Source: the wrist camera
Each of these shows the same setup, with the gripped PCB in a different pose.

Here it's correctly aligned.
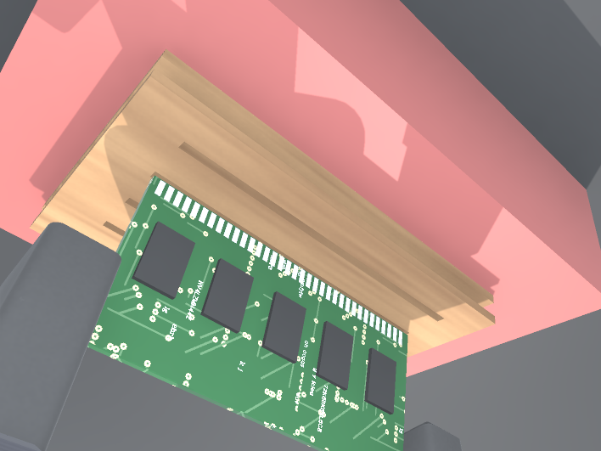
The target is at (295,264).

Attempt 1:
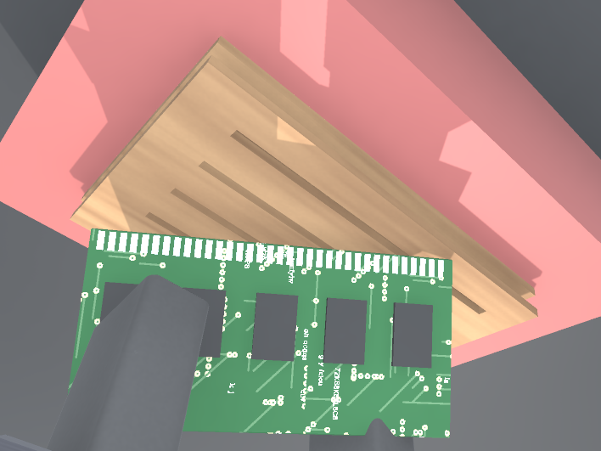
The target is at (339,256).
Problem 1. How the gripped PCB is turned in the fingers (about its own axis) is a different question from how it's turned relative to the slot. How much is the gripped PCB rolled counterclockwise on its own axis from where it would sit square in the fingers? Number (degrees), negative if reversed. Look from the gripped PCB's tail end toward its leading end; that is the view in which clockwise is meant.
+24
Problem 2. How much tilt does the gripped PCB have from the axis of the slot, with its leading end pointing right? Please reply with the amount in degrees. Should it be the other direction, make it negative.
-7
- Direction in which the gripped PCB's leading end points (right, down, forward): [0.06, -0.98, 0.19]

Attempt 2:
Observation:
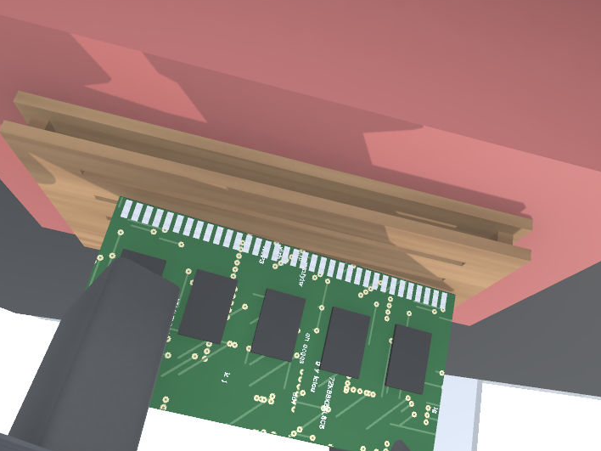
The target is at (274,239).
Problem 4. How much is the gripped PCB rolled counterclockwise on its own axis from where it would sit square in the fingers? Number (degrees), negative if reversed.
+20
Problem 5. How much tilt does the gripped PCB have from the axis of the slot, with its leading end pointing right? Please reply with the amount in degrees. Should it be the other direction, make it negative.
+1
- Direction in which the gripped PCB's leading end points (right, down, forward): [0.21, -0.92, 0.33]
